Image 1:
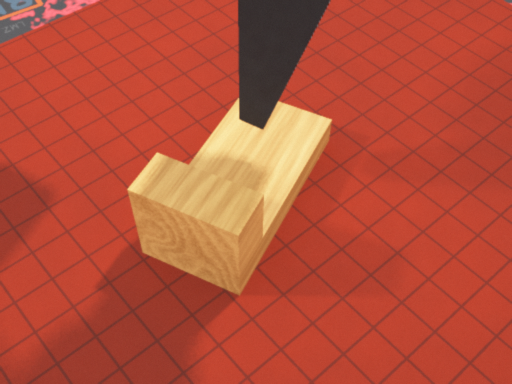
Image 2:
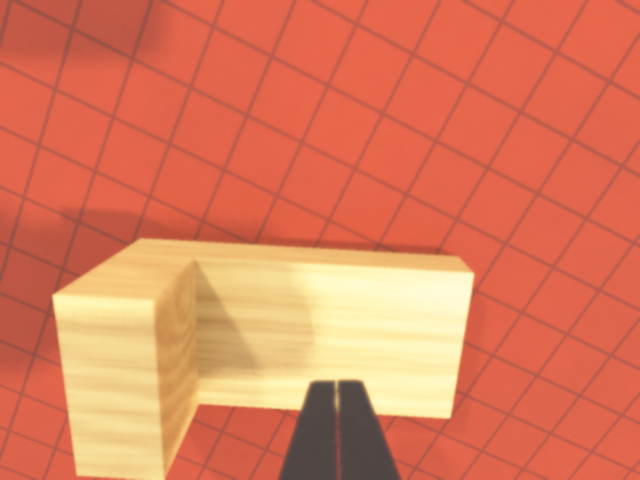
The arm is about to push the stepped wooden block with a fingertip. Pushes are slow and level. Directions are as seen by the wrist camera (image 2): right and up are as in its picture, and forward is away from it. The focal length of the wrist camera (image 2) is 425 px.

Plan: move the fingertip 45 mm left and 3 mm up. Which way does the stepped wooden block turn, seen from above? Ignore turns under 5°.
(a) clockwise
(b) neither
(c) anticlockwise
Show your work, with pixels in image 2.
The push goes from (336, 392) to (139, 378).
In image 2, it goes mostly left.
The center of mass is at (253, 336). Projected to the push's height, it's at (236, 385).
The push's line passes through the center of mass.
Pushing left, through the center of mass, slides it with almost no turn.
Answer: b

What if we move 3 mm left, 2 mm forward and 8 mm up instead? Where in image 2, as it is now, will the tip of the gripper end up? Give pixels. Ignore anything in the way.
(321, 354)
